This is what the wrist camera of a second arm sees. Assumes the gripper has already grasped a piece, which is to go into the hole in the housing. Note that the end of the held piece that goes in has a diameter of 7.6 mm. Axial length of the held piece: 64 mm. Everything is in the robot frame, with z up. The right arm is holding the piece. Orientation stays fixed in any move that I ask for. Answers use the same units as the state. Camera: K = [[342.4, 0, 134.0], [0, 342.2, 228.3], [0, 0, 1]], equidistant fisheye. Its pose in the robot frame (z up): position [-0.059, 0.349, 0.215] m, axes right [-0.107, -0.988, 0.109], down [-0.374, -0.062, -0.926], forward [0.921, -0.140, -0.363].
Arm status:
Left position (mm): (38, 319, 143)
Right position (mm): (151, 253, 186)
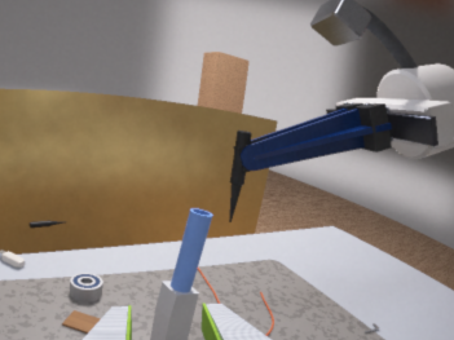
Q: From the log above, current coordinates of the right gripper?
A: (151, 253, 186)
